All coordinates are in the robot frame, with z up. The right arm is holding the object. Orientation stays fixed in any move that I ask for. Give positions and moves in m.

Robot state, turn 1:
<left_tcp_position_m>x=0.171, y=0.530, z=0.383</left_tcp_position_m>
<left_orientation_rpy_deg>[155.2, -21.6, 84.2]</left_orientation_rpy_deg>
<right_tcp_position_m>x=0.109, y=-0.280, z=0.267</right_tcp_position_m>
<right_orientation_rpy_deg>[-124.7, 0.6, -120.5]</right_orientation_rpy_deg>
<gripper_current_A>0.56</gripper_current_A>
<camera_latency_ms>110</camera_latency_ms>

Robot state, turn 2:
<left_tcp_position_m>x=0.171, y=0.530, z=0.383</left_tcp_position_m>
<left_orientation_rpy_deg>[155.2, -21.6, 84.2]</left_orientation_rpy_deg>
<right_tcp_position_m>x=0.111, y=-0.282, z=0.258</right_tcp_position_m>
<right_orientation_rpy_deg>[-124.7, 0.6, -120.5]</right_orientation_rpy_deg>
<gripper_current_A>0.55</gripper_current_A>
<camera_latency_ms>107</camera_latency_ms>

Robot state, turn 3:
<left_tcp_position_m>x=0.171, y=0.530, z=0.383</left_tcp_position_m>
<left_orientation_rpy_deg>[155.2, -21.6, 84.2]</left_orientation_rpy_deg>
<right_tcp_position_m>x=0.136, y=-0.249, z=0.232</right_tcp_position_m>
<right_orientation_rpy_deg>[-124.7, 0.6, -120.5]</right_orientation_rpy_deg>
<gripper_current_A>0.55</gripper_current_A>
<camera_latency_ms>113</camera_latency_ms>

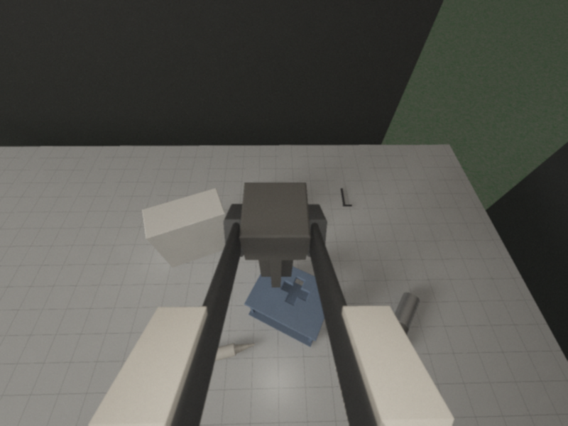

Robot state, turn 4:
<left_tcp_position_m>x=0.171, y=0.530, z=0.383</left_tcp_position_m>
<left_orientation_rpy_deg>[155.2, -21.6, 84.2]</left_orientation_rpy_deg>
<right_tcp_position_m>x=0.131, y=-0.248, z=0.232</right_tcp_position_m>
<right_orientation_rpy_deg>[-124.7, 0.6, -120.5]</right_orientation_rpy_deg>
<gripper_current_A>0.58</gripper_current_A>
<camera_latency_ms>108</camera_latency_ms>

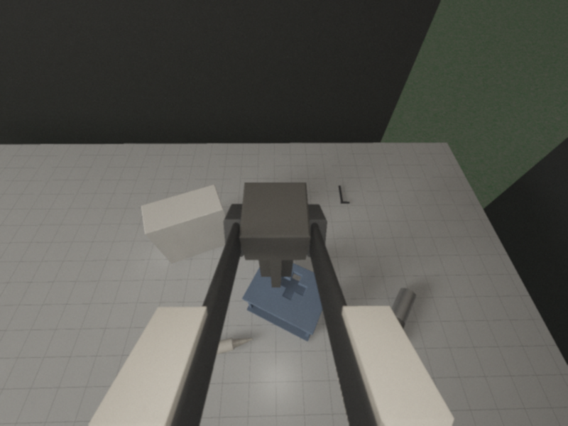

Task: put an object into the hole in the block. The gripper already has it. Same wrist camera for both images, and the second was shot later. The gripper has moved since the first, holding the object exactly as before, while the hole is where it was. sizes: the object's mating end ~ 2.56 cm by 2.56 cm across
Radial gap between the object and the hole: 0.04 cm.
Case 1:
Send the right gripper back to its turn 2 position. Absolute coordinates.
x=0.111, y=-0.282, z=0.258
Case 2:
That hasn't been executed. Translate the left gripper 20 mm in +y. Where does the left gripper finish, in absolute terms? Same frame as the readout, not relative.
x=0.171, y=0.550, z=0.383
